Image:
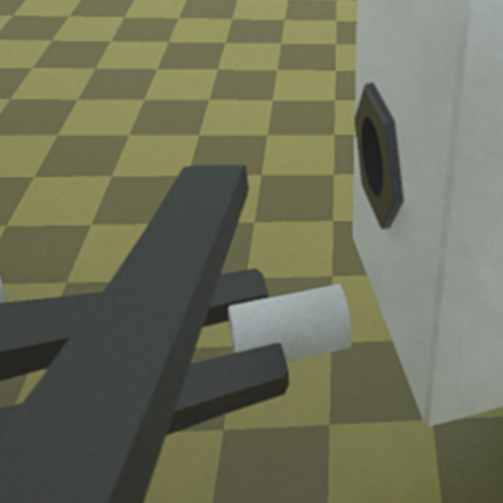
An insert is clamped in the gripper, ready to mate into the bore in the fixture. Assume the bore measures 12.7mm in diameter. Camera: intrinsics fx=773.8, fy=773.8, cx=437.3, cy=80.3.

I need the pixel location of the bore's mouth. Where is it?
(371, 157)
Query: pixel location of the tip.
(343, 315)
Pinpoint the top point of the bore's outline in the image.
(365, 117)
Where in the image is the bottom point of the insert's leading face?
(348, 347)
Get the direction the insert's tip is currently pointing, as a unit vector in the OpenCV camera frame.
[0.94, -0.11, 0.33]
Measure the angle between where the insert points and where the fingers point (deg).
2
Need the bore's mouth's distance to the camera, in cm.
12.2 cm
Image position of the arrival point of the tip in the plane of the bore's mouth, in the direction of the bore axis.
(368, 310)
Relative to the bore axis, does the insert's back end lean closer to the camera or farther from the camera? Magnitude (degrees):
0°
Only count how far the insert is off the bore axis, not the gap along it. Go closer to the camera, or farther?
Closer.
